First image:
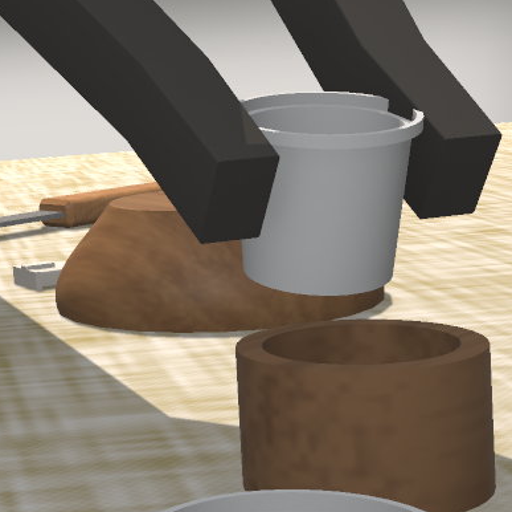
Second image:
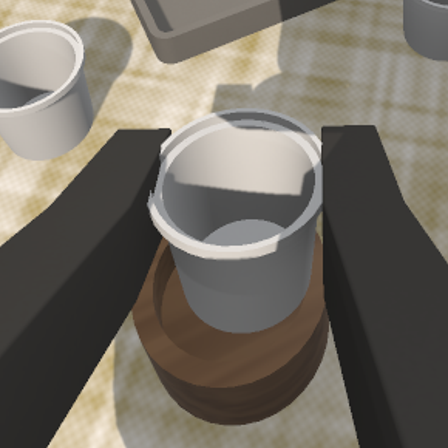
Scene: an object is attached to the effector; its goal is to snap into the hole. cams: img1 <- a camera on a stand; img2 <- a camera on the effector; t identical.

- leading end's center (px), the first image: (317, 270)
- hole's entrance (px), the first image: (359, 343)
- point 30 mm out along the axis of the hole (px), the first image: (350, 157)
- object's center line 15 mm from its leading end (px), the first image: (320, 181)
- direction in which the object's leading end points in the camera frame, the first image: [0.04, 0.96, 0.27]
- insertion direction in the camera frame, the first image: [0.07, 0.99, 0.09]
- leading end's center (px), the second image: (247, 271)
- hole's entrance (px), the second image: (230, 277)
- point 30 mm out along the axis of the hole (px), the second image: (213, 200)
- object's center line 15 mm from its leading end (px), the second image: (242, 217)
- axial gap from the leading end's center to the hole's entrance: 11.8 mm
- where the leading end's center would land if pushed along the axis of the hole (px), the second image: (252, 298)
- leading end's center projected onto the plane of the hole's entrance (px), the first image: (320, 342)
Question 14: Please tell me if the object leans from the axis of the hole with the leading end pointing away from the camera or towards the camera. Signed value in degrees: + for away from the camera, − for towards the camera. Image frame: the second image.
-10
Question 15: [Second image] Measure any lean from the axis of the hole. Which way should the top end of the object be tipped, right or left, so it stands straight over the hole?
It should be tipped left.
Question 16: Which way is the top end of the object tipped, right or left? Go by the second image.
It's tipped right.
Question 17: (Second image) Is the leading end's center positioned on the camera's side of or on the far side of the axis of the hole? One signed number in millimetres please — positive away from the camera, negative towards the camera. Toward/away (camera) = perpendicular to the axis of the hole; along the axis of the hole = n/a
-5.2
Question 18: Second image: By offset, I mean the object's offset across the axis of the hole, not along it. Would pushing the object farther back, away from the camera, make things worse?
No
